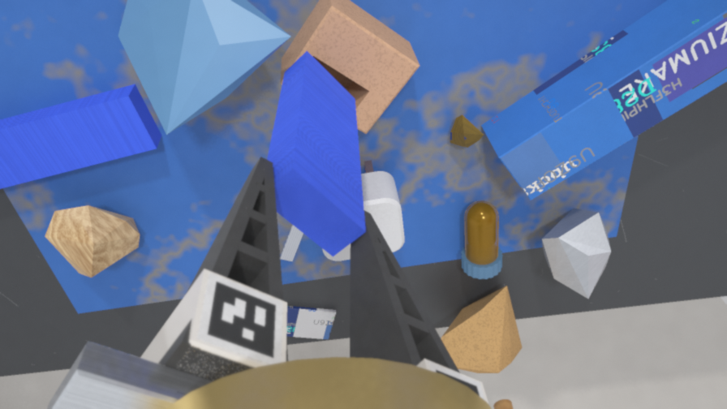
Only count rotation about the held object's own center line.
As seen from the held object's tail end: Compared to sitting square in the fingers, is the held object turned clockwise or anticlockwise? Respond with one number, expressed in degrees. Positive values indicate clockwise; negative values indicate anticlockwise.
12
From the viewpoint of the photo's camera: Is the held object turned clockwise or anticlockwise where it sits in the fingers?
Clockwise
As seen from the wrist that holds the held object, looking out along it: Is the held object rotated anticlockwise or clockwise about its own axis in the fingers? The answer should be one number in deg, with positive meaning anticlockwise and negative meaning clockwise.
-12
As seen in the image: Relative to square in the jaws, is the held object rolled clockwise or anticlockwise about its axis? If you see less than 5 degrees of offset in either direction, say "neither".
Clockwise
